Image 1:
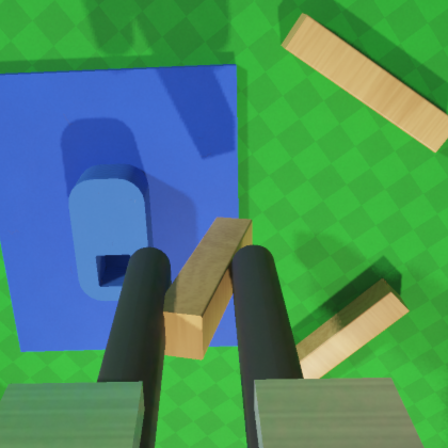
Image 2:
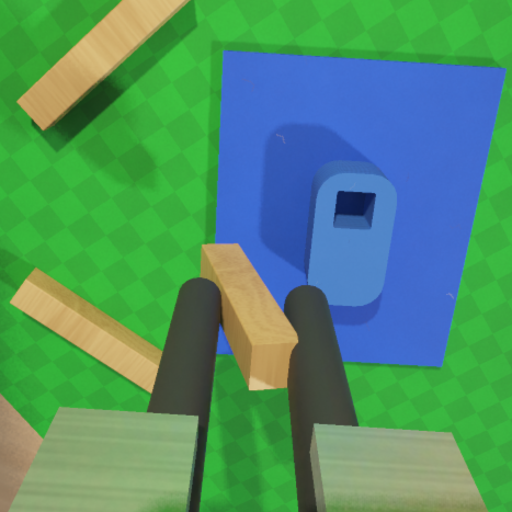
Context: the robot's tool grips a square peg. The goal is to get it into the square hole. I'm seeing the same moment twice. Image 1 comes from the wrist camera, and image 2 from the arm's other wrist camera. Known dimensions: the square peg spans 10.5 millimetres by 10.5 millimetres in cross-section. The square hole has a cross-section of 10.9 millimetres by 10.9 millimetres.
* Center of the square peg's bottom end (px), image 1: (234,235)
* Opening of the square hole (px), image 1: (114,270)
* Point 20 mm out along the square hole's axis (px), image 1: (105,302)
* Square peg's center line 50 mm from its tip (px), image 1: (185,322)
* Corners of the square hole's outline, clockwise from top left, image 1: (95,255), (130,254), (133,285), (99,286)
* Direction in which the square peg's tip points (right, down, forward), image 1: [0.27, -0.40, 0.88]
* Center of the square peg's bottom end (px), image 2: (219,261)
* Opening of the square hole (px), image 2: (354,210)
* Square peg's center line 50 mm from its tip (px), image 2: (268,353)
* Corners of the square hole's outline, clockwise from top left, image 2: (337,190), (376,192), (370,230), (332,227)
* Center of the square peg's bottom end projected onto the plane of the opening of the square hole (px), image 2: (221,250)
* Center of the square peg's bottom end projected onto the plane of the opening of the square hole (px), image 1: (232,223)
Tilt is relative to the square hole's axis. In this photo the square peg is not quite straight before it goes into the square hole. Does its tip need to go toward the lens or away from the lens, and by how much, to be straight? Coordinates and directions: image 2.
Away from the lens, 4°
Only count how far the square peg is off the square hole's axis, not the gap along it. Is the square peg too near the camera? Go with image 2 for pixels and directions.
No
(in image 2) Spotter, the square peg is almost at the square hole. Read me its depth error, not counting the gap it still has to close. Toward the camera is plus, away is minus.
-5.9 mm
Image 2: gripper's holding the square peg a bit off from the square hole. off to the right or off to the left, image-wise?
to the left
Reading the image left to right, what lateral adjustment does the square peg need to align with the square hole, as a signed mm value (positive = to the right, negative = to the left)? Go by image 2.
+39.3 mm
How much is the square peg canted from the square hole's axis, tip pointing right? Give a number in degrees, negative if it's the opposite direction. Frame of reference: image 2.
-14
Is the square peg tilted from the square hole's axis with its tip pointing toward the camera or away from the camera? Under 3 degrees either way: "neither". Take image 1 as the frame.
neither
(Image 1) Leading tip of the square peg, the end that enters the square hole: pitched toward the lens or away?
Toward the lens
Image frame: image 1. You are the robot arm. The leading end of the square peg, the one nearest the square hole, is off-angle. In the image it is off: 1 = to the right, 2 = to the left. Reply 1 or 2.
1
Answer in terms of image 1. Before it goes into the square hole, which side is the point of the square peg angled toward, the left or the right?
It's angled toward the right.
